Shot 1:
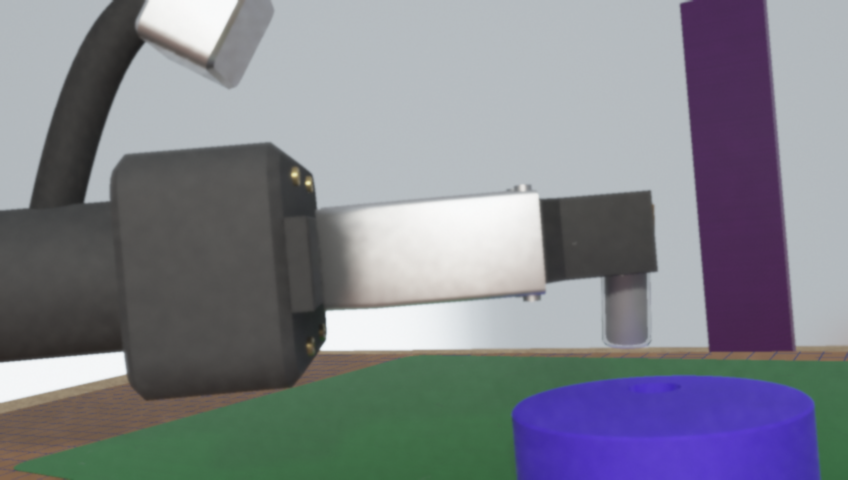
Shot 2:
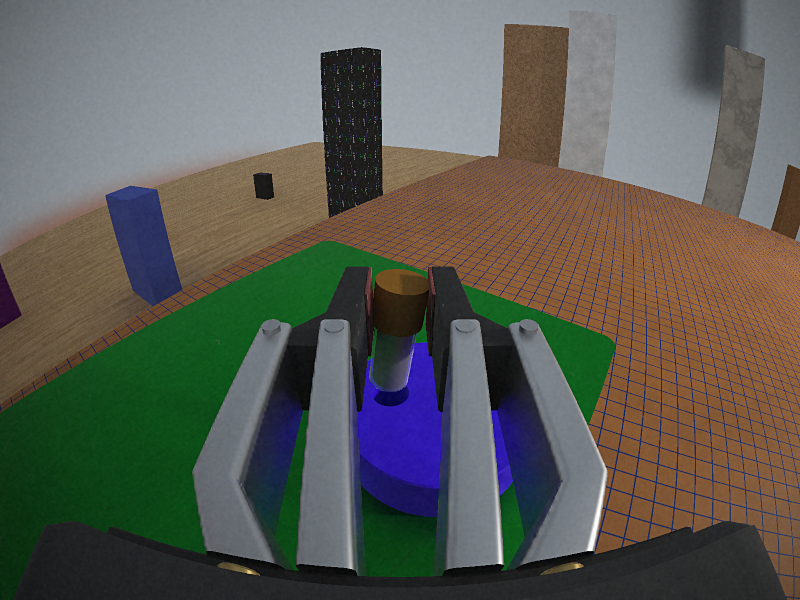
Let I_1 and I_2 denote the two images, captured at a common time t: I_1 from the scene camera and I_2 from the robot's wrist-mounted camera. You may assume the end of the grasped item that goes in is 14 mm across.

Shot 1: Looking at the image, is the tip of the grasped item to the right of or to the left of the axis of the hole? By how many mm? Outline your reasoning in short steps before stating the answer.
Tip at (626, 343), hole at (654, 387)
Gap along the axis ≈ 13.5 mm
Pushed straight in, it lands at (630, 389)
Its miss has a component of 23.6 px to the left
Scale that way ≈ 3.53 px/mm
Offset = 23.6 / 3.53 = 6.7 mm
So: 6.7 mm left
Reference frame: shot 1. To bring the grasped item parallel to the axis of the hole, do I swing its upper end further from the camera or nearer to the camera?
further
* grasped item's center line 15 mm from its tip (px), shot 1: (625, 292)
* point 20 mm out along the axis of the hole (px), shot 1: (648, 319)
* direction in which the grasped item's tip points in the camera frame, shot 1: [0.05, 0.99, 0.13]
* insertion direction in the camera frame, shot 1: [0.09, 1.00, 0.01]
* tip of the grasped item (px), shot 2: (388, 380)
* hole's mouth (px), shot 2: (390, 392)
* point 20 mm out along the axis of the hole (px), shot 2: (389, 354)
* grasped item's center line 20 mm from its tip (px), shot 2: (394, 335)
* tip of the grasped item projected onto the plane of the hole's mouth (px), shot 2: (388, 405)
